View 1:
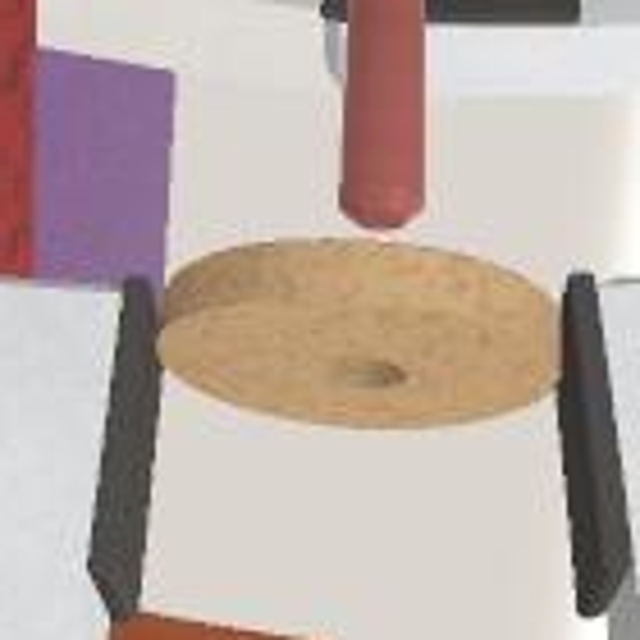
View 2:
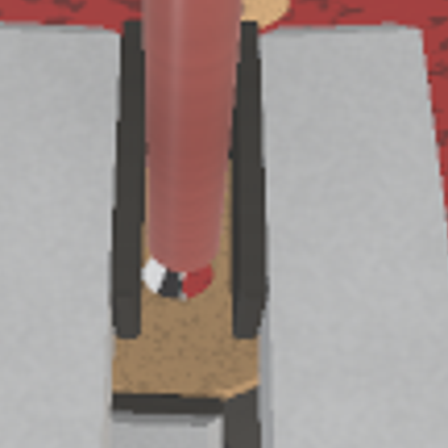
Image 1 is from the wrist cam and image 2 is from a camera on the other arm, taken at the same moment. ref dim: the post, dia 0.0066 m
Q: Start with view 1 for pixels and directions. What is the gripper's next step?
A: Tilt the gripped object's rear end 3° right, pivoting on its leading end. Shift the gripped object 0.1 cm right. Then guide it straight on.
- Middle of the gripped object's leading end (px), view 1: (361, 316)
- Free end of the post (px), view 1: (380, 221)
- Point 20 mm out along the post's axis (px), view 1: (372, 462)
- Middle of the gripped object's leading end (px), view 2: (178, 266)
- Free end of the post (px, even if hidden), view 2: (183, 247)
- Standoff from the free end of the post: 0.8 cm
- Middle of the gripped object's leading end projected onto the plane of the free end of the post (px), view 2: (179, 236)
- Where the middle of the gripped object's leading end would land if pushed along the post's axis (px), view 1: (365, 219)
